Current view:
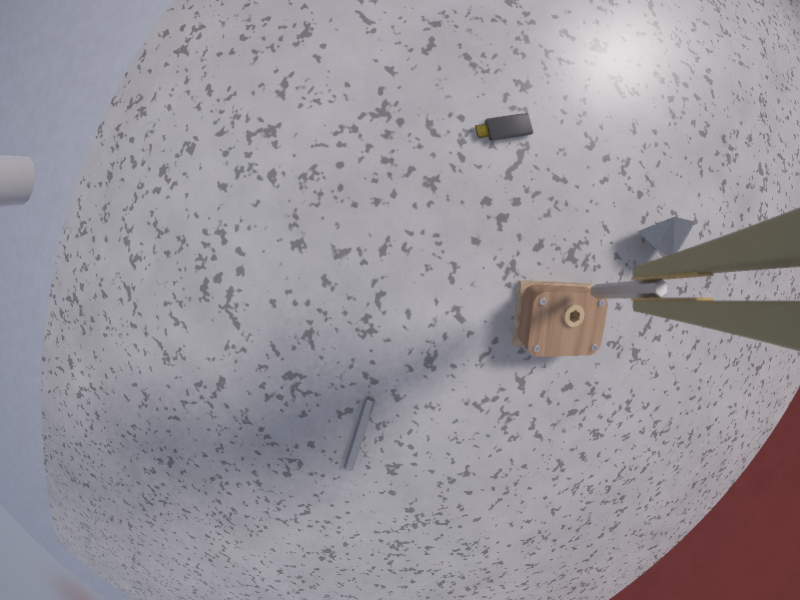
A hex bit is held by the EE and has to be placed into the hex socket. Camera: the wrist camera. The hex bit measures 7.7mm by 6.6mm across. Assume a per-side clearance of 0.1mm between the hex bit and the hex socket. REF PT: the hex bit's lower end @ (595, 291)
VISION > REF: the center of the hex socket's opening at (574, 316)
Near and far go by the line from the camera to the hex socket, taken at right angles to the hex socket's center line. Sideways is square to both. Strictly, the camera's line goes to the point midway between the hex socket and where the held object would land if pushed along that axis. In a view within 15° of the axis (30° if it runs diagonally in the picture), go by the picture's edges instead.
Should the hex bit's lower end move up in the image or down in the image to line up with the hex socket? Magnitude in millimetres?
down, 18.2 mm
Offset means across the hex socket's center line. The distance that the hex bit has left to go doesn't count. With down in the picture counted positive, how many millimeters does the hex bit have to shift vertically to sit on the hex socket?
18.2 mm
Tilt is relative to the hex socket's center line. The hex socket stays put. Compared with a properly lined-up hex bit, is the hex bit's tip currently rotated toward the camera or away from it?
The tip is rotated 11° away from the camera.
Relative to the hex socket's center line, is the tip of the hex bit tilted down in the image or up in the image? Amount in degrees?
down, 10°
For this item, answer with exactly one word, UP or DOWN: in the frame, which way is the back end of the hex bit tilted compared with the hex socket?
UP
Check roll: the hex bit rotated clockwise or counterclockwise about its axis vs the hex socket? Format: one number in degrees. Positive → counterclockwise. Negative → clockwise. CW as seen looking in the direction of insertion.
1
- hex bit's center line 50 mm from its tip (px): (642, 289)
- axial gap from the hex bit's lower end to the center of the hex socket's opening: 11.5 mm
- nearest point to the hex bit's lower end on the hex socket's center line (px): (583, 322)
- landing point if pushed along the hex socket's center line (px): (585, 286)
